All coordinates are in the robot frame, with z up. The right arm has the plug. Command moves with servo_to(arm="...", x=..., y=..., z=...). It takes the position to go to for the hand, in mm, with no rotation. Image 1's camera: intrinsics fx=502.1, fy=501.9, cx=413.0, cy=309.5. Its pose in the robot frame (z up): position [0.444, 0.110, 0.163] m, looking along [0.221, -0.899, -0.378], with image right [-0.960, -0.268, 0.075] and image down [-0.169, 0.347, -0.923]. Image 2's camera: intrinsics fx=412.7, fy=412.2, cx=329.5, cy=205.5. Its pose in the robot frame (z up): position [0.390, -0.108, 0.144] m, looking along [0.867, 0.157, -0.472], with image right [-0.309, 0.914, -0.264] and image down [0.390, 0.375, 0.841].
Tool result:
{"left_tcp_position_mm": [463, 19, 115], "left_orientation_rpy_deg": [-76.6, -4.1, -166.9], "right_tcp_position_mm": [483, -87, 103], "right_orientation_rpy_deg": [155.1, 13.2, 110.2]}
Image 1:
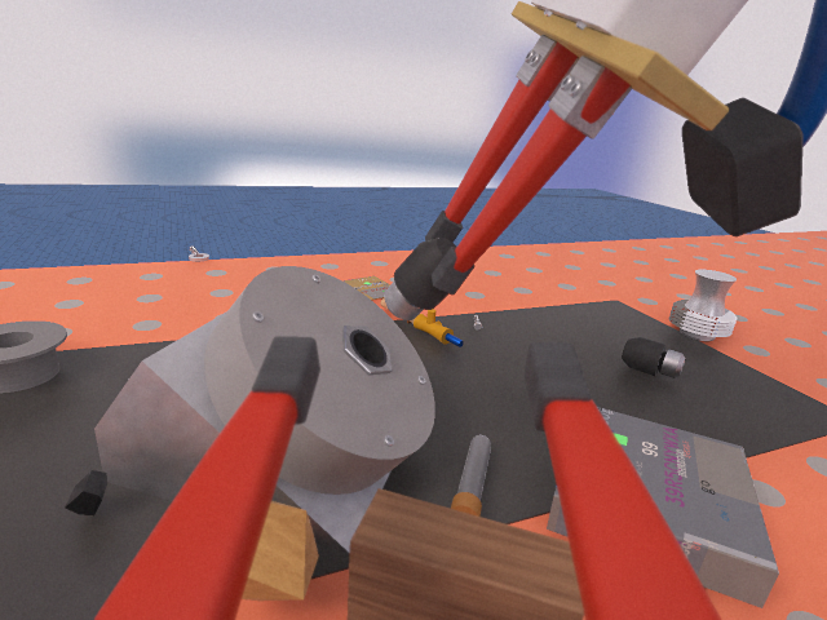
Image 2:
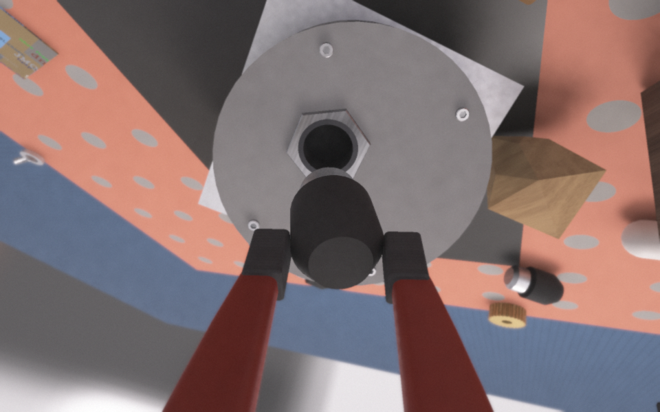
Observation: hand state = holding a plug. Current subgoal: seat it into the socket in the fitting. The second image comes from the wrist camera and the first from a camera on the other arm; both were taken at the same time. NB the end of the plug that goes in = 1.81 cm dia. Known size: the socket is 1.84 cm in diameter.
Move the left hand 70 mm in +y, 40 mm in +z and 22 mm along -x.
servo_to(arm="left", x=441, y=89, z=155)
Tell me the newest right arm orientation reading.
[155.1, 13.2, 110.2]
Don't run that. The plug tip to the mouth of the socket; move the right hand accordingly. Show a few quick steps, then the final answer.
Now at [483, -87, 103]
Move by [13, -2, -24]
x: 483 + 13 = 496
y: -87 - 2 = -89
z: 103 - 24 = 79
So: servo_to(arm="right", x=496, y=-89, z=79)
